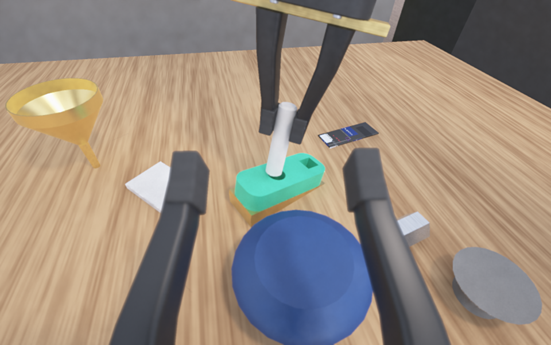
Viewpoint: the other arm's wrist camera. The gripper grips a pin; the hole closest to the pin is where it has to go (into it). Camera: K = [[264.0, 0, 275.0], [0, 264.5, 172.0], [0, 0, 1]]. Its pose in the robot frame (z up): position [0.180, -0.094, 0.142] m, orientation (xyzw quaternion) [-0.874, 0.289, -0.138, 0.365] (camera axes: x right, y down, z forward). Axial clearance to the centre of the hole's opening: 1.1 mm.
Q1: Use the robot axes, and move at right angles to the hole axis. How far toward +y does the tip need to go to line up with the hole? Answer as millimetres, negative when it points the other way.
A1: -2
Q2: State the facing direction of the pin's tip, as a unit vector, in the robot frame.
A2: [-0.22, -0.04, -0.97]
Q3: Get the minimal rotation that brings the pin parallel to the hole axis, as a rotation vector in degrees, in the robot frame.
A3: [2, -2, 0]
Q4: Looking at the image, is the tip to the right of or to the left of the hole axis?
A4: Left
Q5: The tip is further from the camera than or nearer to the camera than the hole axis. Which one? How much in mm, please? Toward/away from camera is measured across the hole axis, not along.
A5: Nearer, 1 mm
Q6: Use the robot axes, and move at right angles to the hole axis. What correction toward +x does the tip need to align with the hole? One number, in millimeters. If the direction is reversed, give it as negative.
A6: 2
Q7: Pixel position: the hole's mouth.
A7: (276, 174)
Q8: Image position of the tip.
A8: (273, 172)
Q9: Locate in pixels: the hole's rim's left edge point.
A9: (267, 172)
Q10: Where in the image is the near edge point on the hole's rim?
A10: (275, 179)
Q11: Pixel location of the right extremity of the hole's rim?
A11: (285, 176)
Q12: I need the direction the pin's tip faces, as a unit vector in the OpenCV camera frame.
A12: [-0.19, 0.81, 0.56]
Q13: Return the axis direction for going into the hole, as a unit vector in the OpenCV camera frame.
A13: [-0.17, 0.78, 0.60]
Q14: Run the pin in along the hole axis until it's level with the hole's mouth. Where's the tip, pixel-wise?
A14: (273, 173)
